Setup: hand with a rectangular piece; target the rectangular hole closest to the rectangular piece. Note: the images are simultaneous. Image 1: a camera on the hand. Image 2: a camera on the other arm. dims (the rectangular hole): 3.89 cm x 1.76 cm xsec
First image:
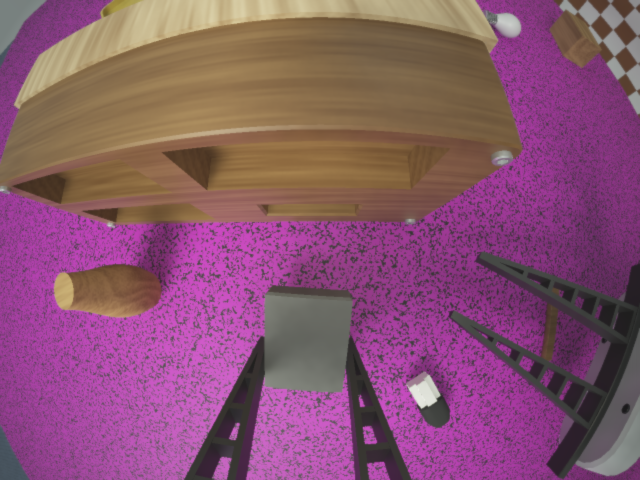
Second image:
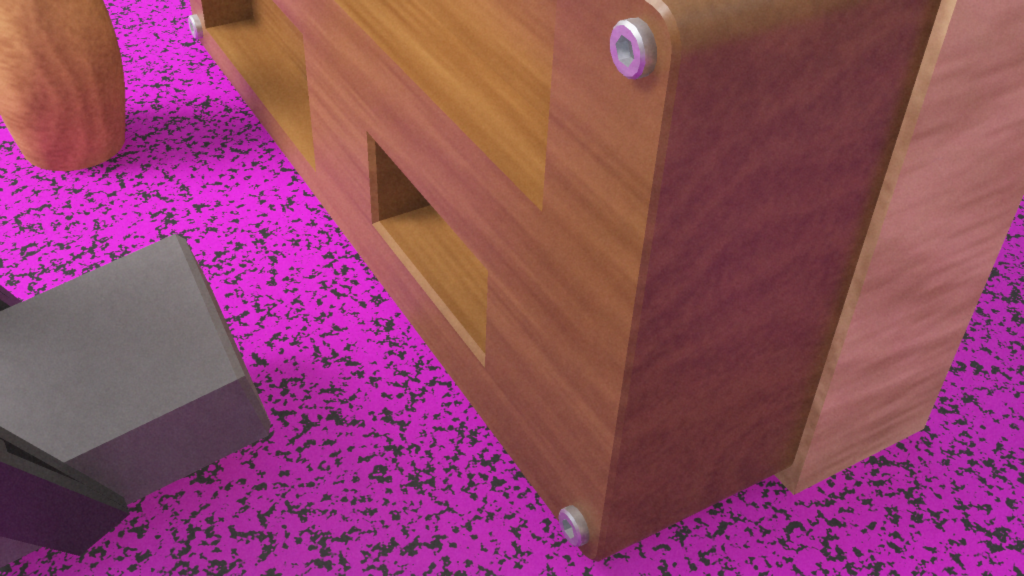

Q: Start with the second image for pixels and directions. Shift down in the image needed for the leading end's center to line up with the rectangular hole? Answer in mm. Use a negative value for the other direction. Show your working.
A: Leading end at x=226, y=327, rectangular hole at x=423, y=244
Gap along the axis ≈ 33.0 mm
Pushed straight in, it lands at x=422, y=261
Its miss has a component of 16.0 px down in the image
Scale that way ≈ 6.21 px/mm
Offset = 16.0 / 6.21 = 2.6 mm
Answer: -2.6

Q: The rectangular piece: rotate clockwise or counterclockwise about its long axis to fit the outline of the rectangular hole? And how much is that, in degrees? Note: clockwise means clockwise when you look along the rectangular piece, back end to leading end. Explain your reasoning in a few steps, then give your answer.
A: Across its leading end, its midline runs from x=213, y=302 to x=239, y=350
Matched to the rectangular hole, that would run from x=213, y=302 to x=239, y=350
So it's rolled about 0°
Answer: 0 degrees

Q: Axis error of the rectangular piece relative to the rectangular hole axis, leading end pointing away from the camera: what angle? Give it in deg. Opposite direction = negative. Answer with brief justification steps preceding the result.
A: If it were straight, the rectangular piece would be seen about 81° from end-on
It's seen about 92° from end-on
Its back end leans 92 - 81 = 11° farther from the camera, so its leading end points closer to the camera
Answer: -11

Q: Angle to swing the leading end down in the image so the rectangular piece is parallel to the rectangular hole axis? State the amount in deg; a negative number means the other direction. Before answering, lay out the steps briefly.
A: Leading end at x=226, y=327
30 mm back along its center line: x=33, y=417
If it were straight, that would be at x=18, y=396
The difference has a component of 25.4 px down in the image
At about 7.05 px/mm, that's 25.4 / 7.05 = 3.6 mm
Its back end leans asin(3.6 / 30) = 7° that way, so its leading end points up in the image
Answer: 7

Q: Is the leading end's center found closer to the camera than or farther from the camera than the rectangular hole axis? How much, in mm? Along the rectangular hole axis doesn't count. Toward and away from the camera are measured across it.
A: farther, 3.0 mm

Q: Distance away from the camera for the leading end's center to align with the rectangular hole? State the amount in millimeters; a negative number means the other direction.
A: -3.0
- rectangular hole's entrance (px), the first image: x=310, y=210
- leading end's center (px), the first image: x=309, y=291
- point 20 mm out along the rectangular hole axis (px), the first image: x=310, y=259
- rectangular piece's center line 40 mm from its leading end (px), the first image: x=304, y=373
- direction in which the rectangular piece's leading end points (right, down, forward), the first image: [0.07, -0.99, -0.08]
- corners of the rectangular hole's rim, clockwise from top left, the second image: x=369, y=138, x=484, y=272, x=481, y=359, x=374, y=222
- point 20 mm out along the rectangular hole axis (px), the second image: x=306, y=283
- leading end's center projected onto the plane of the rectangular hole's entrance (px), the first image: x=309, y=212

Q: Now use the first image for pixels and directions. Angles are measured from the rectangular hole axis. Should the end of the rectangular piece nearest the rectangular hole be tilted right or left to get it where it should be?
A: left

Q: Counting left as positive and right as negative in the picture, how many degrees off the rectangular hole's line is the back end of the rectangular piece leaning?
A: 3°
